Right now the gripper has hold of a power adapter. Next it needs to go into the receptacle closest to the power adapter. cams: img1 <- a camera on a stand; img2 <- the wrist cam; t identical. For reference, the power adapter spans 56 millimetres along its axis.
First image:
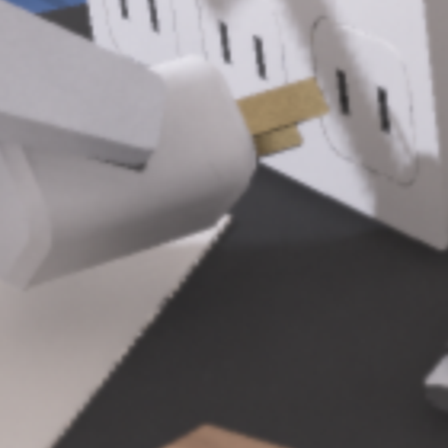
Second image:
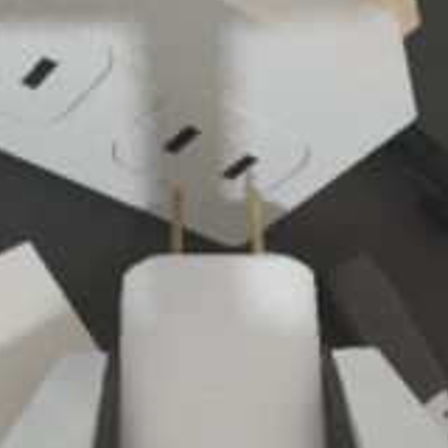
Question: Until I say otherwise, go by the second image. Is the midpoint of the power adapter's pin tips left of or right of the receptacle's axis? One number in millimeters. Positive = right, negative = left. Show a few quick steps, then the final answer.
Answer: Tip at (215, 197), receptacle at (210, 154)
Gap along the axis ≈ 10.1 mm
Pushed straight in, it lands at (214, 150)
Its miss has a component of 4.0 px right
Scale that way ≈ 5.82 px/mm
Offset = 4.0 / 5.82 = 0.7 mm
So: 0.7
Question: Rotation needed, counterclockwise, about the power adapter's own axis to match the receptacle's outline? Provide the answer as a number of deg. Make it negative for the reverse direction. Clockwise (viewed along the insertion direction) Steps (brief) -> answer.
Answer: Across its tip, its midline runs from (173, 198) to (258, 197)
Matched to the receptacle, that would run from (181, 182) to (249, 212)
So it's rolled about 37° counterclockwise
So: -37
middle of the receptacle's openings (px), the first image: (363, 101)
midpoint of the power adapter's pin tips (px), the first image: (309, 111)
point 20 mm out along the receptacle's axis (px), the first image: (256, 134)
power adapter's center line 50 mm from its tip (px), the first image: (27, 197)
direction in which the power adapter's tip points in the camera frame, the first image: [0.86, -0.31, 0.40]
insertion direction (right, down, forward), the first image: [0.86, -0.31, 0.40]
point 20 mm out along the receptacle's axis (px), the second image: (212, 251)
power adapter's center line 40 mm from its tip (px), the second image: (220, 418)
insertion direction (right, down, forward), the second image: [-0.01, -0.77, 0.63]
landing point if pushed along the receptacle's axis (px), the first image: (362, 94)
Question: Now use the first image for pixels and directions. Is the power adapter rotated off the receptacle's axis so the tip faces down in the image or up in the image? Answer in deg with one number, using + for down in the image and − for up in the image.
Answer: 0
